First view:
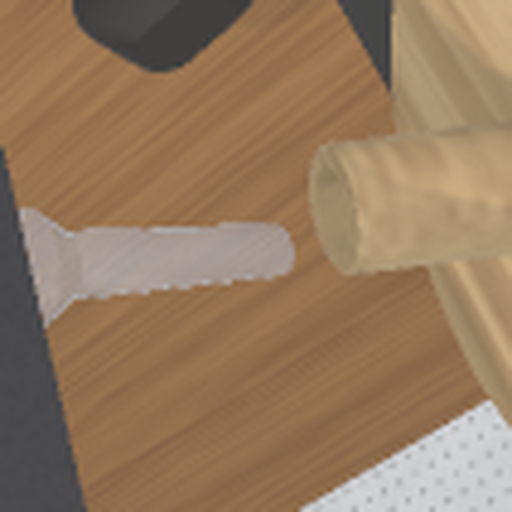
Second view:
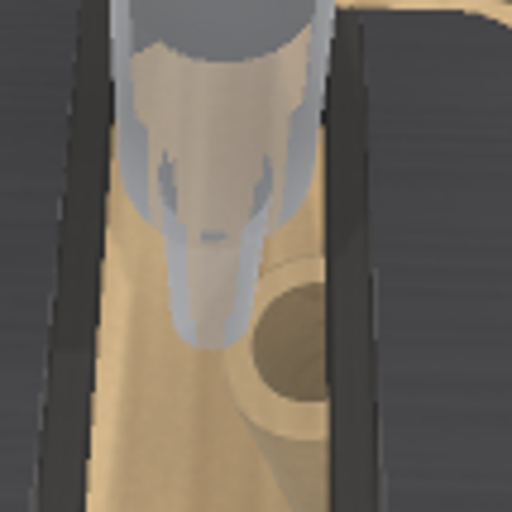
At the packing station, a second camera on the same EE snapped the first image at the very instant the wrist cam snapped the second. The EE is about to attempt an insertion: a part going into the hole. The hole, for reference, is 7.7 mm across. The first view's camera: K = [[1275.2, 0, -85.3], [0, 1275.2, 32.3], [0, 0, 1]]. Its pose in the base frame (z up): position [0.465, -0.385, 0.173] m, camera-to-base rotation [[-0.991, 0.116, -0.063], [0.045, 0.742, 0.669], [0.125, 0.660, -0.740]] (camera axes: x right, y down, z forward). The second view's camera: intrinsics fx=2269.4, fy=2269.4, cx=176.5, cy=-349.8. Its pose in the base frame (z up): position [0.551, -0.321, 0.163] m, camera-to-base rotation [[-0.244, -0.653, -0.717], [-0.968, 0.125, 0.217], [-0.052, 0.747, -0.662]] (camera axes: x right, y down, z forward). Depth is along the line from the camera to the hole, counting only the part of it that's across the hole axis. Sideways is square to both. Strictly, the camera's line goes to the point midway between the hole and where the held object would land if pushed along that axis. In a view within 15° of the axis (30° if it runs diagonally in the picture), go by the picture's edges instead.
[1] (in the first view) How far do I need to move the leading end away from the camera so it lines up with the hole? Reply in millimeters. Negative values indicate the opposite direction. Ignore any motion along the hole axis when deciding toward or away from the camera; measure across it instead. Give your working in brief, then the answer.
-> The first view: leading end at [278, 249], hole at [332, 209]
The second view: leading end at [210, 310], hole at [313, 341]
Let g be the gap along the axis, d the offset away from the first view's camera, and s the offset downward in the first view
s ≈ 3.0 mm
In the first view it looks 5.4 mm out along the axis: 0.94 g + 0.35 d = 5.4
In the second view it looks 4.2 mm out along the axis: 0.46 g + 0.78 d - 0.43 s = 4.2
Solving: g = 4.0 mm, d = 4.7 mm
=> -4.7

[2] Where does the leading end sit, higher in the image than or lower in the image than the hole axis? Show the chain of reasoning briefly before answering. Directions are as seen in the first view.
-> Leading end at [278, 249], hole at [332, 209]
Gap along the axis ≈ 4.1 mm
Pushed straight in, it lands at [321, 244]
Its miss has a component of 32.6 px down in the image
Scale that way ≈ 11.03 px/mm
Offset = 32.6 / 11.03 = 3.0 mm
=> lower

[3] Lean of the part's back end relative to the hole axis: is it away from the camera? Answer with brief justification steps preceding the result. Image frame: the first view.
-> If it were straight, the part would be seen about 72° from end-on
It's seen about 56° from end-on
Its back end leans 72 - 56 = 16° towards the camera, so its leading end points away from the camera
=> no
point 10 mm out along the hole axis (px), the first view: [225, 223]
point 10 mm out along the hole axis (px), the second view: [278, 266]
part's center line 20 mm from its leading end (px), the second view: [215, 188]
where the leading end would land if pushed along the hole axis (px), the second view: [226, 340]

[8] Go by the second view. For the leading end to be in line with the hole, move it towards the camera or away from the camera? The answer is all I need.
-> towards
